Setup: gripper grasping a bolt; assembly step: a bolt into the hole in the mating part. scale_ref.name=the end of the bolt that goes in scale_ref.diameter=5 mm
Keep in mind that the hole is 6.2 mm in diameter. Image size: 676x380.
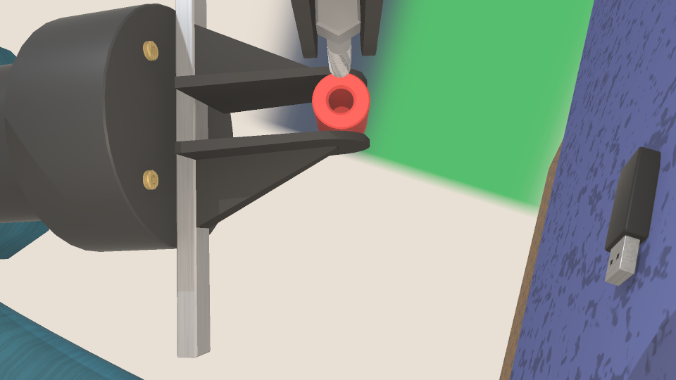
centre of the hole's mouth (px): (341, 100)
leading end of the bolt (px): (340, 67)
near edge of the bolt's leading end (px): (340, 77)
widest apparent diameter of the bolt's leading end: 21 px
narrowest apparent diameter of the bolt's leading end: 20 px
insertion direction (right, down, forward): [0.02, 0.11, 0.99]
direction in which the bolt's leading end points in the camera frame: [0.02, 0.11, 0.99]
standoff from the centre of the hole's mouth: 9 mm
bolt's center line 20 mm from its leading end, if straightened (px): (338, 32)
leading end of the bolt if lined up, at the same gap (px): (340, 88)
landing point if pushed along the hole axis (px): (340, 80)
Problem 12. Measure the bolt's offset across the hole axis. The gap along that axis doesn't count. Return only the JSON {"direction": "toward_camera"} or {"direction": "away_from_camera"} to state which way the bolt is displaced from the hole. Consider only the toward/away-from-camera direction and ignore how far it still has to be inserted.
{"direction": "away_from_camera"}
